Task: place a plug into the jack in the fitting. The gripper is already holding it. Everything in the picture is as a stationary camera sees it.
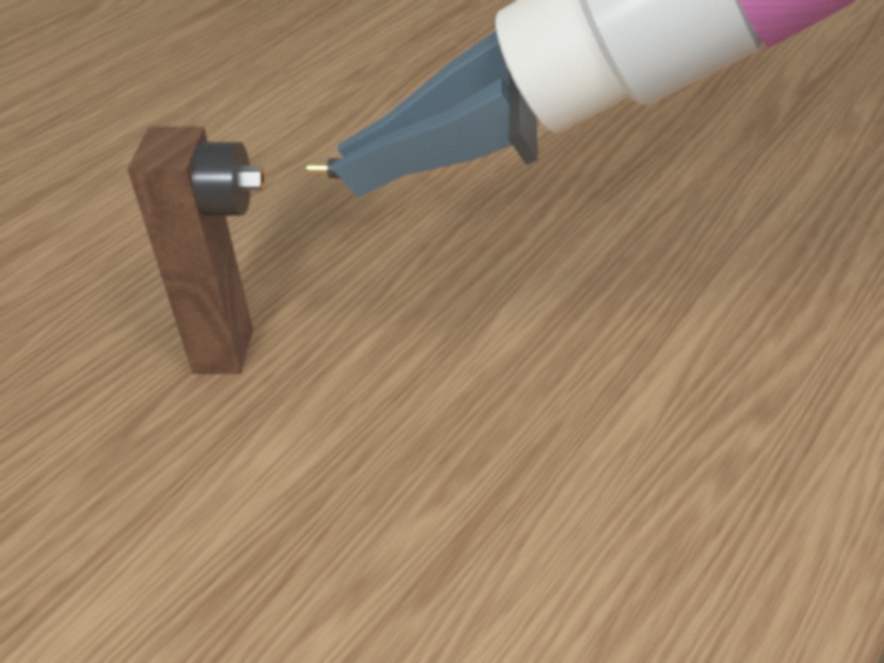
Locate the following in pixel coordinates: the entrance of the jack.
(262, 178)
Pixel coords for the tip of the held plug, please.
(307, 167)
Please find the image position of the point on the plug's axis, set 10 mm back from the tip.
(327, 168)
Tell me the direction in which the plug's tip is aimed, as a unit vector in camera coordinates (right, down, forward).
[-1.00, -0.03, 0.08]
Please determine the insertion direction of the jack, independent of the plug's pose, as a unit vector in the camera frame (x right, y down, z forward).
[-1.00, -0.01, 0.06]
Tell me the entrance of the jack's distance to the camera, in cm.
49.5 cm
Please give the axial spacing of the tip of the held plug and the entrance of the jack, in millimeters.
23.8
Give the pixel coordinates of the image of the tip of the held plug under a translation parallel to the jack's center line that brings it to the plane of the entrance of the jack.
(259, 167)
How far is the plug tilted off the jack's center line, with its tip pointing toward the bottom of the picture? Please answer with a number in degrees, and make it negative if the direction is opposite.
-1
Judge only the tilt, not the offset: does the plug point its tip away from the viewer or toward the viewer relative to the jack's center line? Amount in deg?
Can't tell exactly from this view: probably between 25 degrees toward and 6 degrees away. I'd look again from closer, or from another side.
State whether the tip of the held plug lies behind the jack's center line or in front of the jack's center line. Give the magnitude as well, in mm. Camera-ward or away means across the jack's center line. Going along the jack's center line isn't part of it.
Hard to tell from this view: somewhere between 7.0 mm in front and 5.0 mm behind. I'd look again from closer, or from another side.
